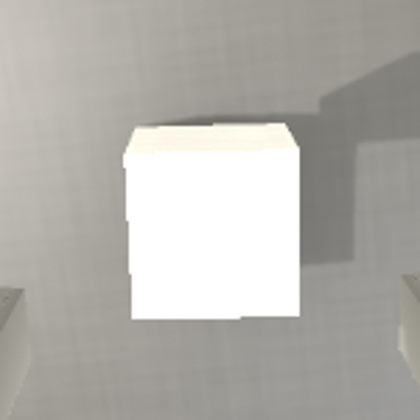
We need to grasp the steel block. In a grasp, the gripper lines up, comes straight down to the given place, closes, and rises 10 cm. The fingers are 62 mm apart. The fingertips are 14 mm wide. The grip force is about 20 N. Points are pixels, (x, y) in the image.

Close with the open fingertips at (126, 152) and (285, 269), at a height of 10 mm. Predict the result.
A finger hits the steel block on the way in.
